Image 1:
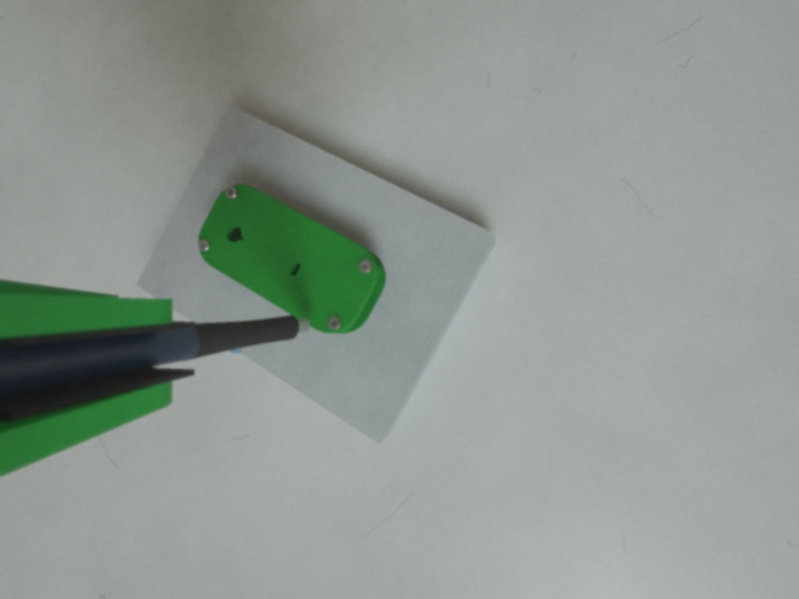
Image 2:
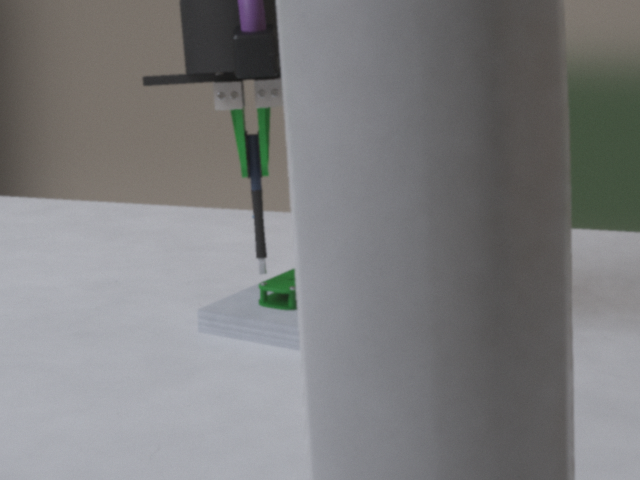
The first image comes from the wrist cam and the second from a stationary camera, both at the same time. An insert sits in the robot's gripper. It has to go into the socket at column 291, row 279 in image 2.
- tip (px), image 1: (306, 325)
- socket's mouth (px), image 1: (295, 269)
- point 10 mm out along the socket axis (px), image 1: (281, 264)
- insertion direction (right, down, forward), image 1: [0.21, 0.08, 0.97]
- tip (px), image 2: (262, 273)
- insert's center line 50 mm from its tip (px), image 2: (257, 199)
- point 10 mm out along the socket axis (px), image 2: (291, 265)
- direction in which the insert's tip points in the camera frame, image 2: [0.06, 0.98, 0.21]
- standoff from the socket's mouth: 6 mm
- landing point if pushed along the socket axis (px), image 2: (262, 281)
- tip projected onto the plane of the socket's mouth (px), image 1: (313, 325)
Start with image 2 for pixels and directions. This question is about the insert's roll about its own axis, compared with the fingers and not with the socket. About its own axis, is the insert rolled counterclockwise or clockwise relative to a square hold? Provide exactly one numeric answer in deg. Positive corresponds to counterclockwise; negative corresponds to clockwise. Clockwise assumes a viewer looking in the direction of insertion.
-5
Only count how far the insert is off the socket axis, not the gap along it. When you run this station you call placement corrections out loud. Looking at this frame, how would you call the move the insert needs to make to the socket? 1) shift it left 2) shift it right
2
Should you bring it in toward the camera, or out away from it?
Out away from it
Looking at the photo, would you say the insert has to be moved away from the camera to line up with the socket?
Yes
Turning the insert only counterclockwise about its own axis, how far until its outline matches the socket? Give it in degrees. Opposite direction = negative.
-23
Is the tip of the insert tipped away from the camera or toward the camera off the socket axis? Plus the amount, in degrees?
0°
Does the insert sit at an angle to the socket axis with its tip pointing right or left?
right
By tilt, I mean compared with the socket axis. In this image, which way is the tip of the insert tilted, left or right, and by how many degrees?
Right, 4 degrees
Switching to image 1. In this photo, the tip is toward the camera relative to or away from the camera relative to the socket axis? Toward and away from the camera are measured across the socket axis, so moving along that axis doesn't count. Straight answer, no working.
toward
